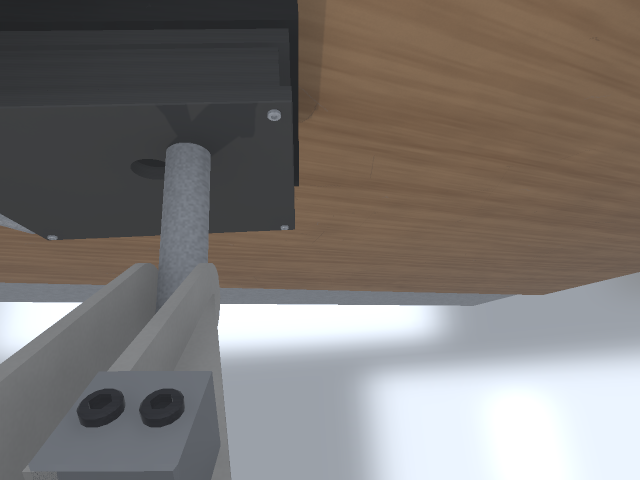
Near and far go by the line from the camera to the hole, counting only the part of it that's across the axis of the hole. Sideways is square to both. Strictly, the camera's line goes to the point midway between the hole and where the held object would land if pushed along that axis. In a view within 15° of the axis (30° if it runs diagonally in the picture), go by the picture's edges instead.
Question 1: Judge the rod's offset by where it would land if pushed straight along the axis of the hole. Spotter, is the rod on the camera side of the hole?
Yes
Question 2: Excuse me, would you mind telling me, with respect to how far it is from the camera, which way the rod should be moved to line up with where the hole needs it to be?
Farther from the camera
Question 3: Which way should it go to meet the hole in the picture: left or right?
Left
